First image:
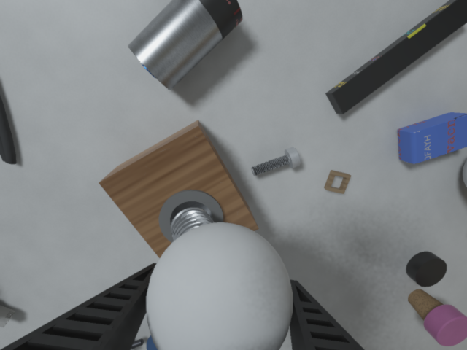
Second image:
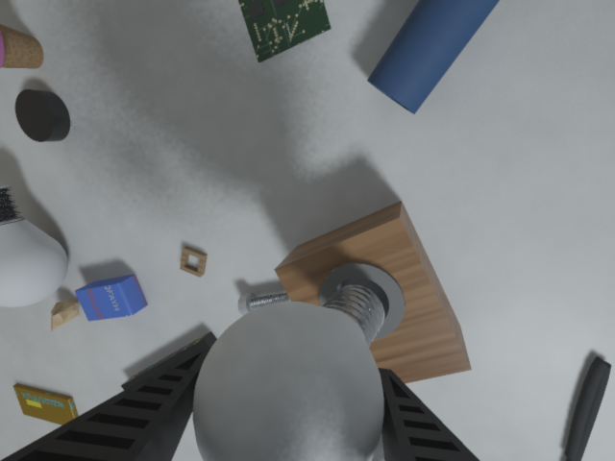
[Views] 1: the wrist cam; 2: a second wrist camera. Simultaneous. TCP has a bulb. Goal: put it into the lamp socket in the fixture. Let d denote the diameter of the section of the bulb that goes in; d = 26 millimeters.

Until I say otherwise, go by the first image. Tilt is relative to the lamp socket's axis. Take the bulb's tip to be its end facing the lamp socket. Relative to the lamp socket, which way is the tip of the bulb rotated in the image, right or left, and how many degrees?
Left, 13 degrees
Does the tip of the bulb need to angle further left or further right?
Further right
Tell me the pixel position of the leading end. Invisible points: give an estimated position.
[191, 225]
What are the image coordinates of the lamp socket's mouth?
[191, 220]
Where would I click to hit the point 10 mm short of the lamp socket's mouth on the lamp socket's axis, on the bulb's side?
[191, 228]
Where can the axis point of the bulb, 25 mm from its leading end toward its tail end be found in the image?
[200, 247]
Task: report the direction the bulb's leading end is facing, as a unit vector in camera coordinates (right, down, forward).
[-0.35, -0.29, 0.89]
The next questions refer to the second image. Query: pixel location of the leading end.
[358, 309]
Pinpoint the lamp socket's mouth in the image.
[360, 303]
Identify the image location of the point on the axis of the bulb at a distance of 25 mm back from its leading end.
[336, 337]
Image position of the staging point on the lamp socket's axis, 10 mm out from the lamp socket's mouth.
[357, 314]
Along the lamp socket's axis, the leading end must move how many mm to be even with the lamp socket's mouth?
5.8 mm
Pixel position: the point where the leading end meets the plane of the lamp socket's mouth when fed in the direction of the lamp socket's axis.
[360, 302]
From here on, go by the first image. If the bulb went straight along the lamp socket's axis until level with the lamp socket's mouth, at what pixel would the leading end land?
[191, 220]
